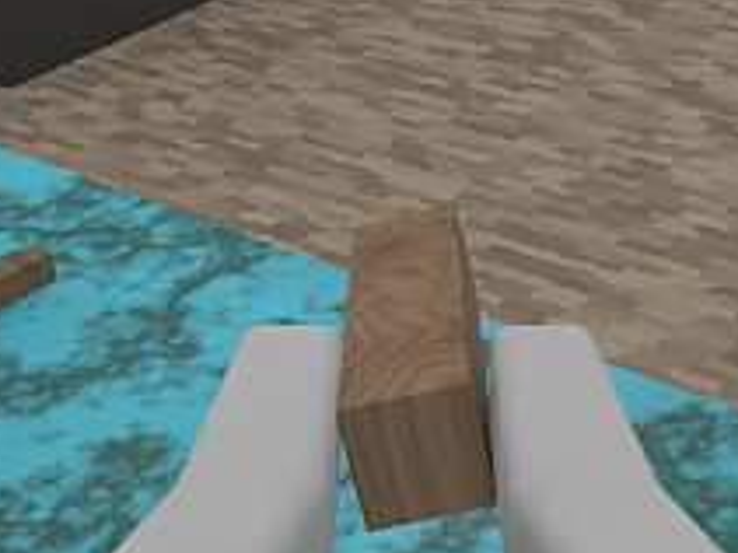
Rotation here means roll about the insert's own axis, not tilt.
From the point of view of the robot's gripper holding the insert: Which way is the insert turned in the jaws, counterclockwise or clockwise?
counterclockwise
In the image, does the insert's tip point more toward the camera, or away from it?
away
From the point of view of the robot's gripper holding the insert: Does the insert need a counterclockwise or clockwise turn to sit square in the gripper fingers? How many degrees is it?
clockwise, 13.2 degrees
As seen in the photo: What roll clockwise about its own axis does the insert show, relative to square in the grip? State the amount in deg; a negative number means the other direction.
-13.2
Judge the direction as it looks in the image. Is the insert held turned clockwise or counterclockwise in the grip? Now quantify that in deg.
counterclockwise, 13.2 degrees
